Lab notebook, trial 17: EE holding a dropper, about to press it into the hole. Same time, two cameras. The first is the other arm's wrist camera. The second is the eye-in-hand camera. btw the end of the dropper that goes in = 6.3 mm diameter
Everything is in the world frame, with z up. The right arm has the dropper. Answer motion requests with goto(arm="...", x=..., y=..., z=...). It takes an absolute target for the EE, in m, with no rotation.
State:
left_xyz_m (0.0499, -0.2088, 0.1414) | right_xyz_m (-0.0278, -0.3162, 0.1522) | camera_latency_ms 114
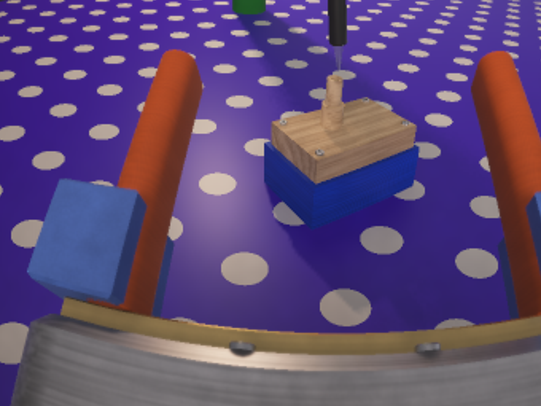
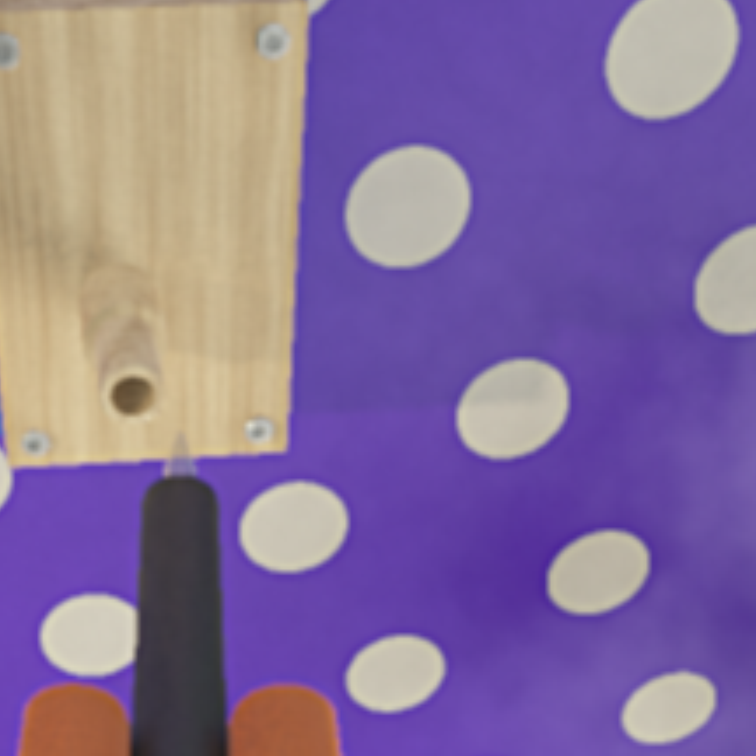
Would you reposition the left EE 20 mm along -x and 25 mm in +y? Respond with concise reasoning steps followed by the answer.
Now at (0.0499, -0.2088, 0.1414)
Move by (-0.0200, 0.0250, 0.0000)
x: 0.0499 - 0.0200 = 0.0299
y: -0.2088 + 0.0250 = -0.1838
z: 0.1414 + 0.0000 = 0.1414
So: goto(arm="left", x=0.0299, y=-0.1838, z=0.1414)
